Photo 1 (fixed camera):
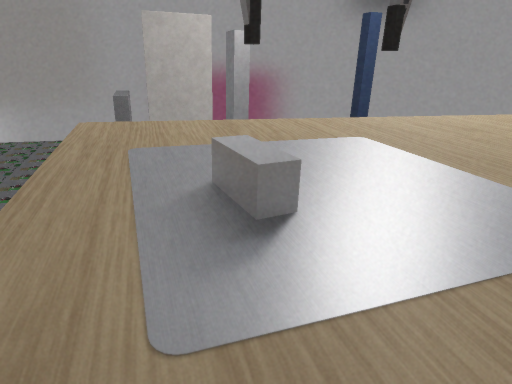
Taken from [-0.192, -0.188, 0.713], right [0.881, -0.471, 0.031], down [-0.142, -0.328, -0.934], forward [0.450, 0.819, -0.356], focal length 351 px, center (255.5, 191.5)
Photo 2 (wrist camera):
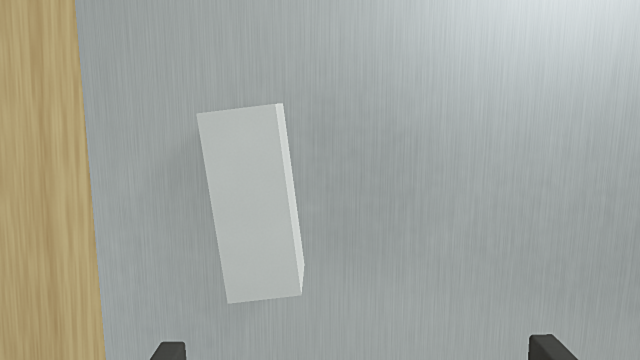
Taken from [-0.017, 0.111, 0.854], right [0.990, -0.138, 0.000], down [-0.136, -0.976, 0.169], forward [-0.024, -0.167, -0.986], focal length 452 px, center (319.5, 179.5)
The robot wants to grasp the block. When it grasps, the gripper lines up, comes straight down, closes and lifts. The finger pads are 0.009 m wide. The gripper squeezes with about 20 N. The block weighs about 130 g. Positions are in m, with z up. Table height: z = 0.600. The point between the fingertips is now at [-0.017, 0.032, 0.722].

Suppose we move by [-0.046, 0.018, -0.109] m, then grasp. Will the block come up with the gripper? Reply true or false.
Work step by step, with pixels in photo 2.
Open fingertips: [156, 228] and [352, 224]
Their height above the table: 0.013 m
Way in: clear.
The fingers overlap it by 0.031 m from their tips.
Width at the pads: 0.036 m
Once gripped, the pads press on it head-on.
Weight: about 130 g
Center of mass: [256, 198], 0.018 m horizontally from the middle of where it's gripped
The pads can hold that.
Answer: true
